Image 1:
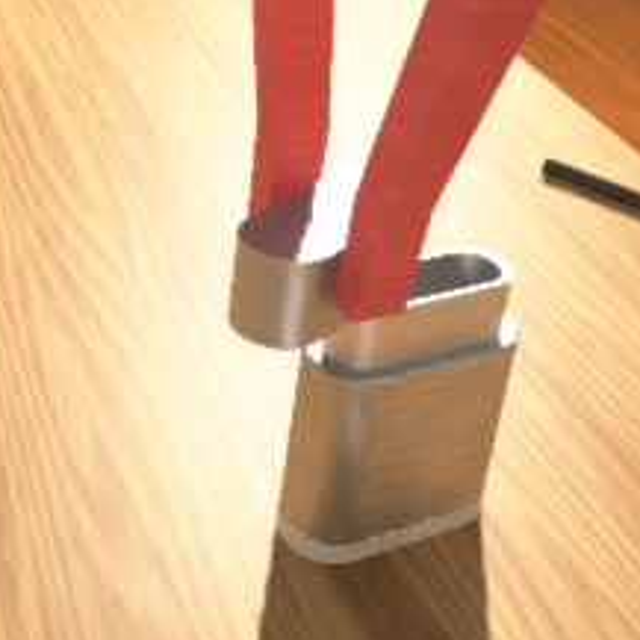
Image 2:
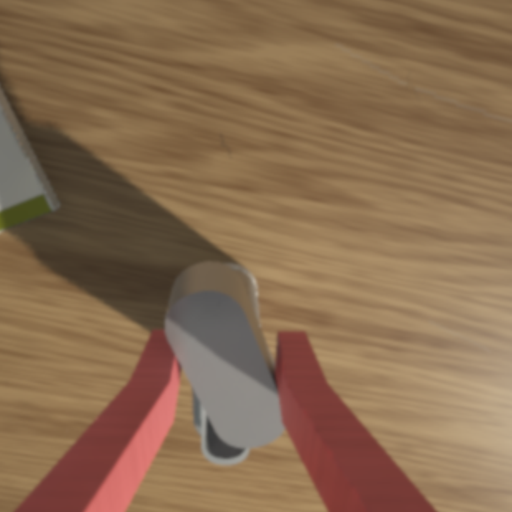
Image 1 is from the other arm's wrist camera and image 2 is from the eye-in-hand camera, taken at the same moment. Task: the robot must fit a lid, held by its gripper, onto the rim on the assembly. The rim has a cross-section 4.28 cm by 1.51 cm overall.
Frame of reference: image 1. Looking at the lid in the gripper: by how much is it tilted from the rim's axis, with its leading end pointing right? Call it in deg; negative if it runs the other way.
0.3
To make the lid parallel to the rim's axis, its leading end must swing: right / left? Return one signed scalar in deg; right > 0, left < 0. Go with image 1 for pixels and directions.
-0.3
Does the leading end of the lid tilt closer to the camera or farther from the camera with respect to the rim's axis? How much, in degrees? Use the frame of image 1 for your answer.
0.8 degrees closer
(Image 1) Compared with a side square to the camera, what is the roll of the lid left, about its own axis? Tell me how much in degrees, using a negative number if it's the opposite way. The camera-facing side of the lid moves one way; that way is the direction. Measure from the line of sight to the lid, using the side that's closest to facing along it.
30.9
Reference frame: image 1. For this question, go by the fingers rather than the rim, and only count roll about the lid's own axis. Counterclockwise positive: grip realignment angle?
-22.1°
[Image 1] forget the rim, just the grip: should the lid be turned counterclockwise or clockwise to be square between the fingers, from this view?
clockwise
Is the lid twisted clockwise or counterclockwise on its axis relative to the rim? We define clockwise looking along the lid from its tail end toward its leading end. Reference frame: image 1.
Counterclockwise
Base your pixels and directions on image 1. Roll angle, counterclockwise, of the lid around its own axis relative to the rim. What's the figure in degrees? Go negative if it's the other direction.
22.1
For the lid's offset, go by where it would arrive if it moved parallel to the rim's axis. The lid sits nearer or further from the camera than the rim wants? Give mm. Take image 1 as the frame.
Nearer, 15.5 mm.
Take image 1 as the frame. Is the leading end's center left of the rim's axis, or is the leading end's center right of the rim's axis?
Left
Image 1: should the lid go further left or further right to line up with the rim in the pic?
further right
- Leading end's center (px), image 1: (320, 297)
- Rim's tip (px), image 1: (423, 278)
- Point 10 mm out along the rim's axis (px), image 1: (431, 235)
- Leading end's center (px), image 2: (228, 339)
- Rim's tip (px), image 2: (225, 411)
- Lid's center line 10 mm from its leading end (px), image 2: (229, 358)
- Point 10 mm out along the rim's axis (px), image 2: (225, 433)
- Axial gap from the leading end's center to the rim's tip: 0.04 cm
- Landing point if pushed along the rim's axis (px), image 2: (228, 338)
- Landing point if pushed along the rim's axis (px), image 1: (320, 299)
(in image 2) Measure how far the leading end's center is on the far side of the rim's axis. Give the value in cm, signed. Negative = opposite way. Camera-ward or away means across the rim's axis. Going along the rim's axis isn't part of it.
-2.50
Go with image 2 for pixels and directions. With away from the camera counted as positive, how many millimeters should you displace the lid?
25.0 mm
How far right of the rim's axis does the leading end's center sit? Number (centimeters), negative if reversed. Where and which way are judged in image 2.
0.05
